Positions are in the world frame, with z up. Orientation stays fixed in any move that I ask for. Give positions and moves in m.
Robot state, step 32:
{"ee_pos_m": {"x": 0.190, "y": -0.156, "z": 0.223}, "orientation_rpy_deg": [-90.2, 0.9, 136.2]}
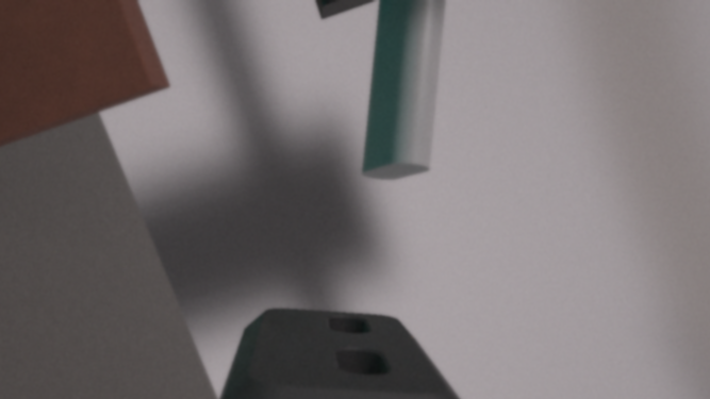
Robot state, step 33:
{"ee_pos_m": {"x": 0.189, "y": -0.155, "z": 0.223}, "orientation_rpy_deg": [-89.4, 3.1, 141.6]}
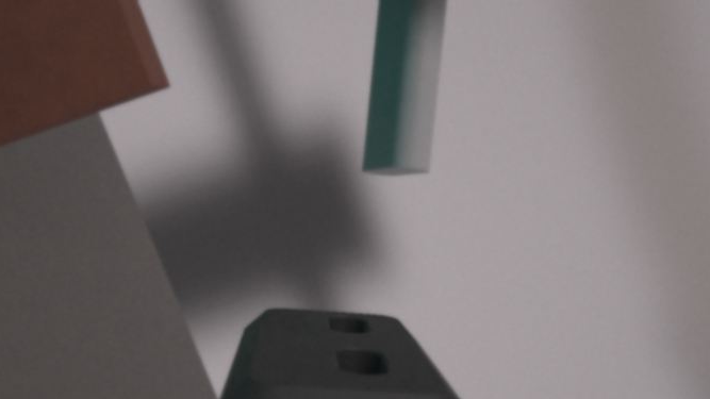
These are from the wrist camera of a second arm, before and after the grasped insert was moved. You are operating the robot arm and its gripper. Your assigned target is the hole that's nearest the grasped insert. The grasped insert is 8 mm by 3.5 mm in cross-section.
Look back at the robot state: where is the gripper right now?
{"x": 0.189, "y": -0.155, "z": 0.223}
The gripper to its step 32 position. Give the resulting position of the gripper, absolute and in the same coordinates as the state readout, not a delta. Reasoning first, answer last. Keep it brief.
Now at {"x": 0.189, "y": -0.155, "z": 0.223}
Move by {"x": 0.001, "y": -0.001, "z": 0.000}
x: 0.189 + 0.001 = 0.190
y: -0.155 - 0.001 = -0.156
z: 0.223 + 0.000 = 0.223
Answer: {"x": 0.190, "y": -0.156, "z": 0.223}
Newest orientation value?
[-89.4, 3.1, 141.6]
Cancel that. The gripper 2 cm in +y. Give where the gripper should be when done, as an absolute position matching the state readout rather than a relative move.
{"x": 0.189, "y": -0.135, "z": 0.223}
